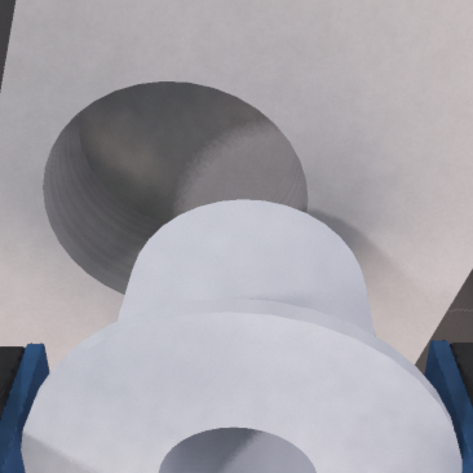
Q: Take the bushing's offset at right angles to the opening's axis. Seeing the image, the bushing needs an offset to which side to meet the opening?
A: The left
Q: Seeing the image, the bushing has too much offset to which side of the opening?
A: The right
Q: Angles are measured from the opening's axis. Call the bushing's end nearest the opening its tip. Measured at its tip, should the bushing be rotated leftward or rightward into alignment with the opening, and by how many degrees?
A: Leftward, 2°
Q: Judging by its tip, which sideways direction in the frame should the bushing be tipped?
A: Left
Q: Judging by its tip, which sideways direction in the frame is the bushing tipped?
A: Right
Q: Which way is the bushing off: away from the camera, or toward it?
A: away
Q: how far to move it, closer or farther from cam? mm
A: closer, 11.4 mm
